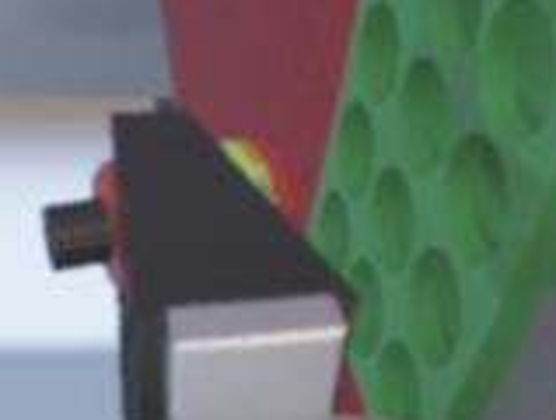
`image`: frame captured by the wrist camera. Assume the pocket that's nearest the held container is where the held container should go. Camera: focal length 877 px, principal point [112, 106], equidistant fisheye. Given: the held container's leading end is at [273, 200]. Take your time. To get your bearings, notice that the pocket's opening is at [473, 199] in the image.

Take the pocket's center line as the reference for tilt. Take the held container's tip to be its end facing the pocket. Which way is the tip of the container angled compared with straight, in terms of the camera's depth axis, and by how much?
Away from the camera, 7°
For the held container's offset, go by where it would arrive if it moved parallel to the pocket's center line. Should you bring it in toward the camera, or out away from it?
In toward the camera
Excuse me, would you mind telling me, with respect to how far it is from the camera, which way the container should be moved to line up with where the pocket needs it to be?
Nearer the camera
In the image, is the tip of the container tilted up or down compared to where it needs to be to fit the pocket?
up
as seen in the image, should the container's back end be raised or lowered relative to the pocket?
it should be raised.
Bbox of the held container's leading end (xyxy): [251, 145, 297, 255]
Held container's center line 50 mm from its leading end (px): [47, 239]
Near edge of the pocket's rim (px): [507, 197]
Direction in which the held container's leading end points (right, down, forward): [0.97, -0.13, 0.22]
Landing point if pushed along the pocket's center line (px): [456, 195]
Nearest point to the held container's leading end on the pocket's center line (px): [284, 204]
